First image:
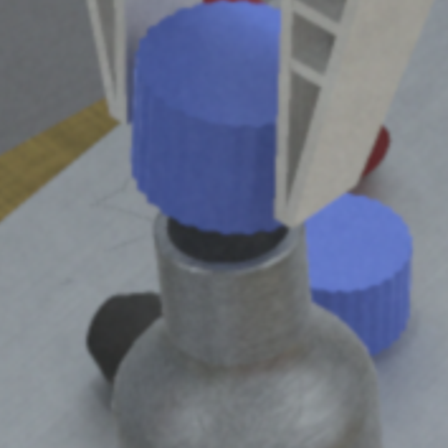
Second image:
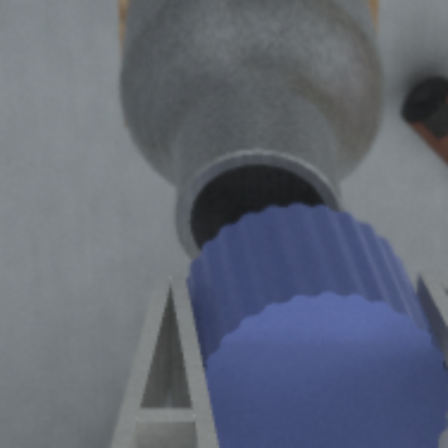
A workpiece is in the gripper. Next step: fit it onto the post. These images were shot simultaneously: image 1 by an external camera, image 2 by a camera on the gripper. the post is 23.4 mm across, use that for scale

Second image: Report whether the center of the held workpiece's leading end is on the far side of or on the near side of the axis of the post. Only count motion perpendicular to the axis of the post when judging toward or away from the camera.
far side
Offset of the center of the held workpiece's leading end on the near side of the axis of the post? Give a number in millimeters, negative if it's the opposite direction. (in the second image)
-2.9
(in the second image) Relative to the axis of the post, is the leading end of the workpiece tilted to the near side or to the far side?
far side
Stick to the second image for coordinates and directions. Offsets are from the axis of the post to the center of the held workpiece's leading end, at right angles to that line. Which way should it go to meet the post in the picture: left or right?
Left
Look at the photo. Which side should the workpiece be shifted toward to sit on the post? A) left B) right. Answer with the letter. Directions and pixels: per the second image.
A
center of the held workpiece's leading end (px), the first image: (230, 168)
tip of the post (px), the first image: (228, 223)
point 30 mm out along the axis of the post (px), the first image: (213, 63)
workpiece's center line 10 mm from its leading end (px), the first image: (235, 115)
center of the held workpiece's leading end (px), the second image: (294, 305)
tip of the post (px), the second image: (259, 223)
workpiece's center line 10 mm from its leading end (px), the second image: (308, 352)
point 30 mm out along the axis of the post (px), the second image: (268, 373)
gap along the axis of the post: 14.1 mm
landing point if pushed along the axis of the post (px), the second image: (288, 239)
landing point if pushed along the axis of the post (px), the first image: (237, 242)
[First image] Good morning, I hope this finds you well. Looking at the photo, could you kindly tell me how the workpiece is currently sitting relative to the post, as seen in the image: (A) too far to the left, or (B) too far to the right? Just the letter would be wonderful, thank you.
B
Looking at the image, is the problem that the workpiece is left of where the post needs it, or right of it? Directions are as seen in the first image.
It's right of it.
